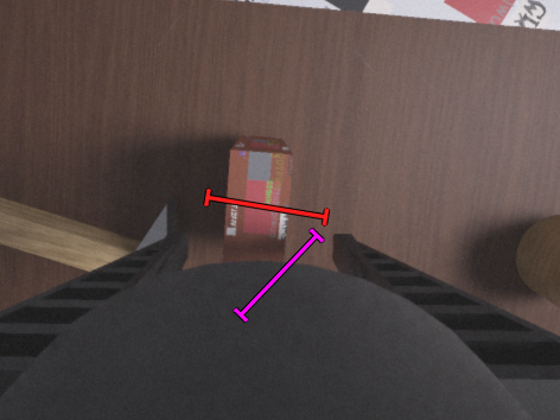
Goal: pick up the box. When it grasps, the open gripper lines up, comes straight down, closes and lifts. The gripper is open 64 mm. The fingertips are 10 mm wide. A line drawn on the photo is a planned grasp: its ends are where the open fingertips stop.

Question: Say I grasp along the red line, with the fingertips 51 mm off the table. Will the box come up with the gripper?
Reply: Yes.
